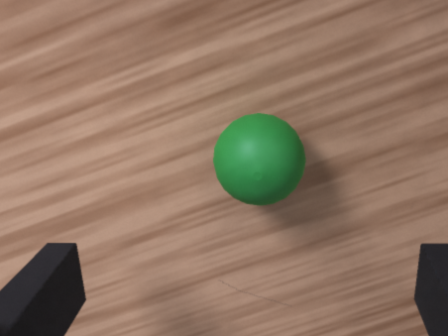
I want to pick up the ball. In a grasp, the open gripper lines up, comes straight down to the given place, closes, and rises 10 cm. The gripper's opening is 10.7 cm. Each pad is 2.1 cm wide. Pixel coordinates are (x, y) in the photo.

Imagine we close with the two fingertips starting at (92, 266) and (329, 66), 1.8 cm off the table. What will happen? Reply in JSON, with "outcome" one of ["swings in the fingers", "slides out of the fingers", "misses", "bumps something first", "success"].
{"outcome": "success"}
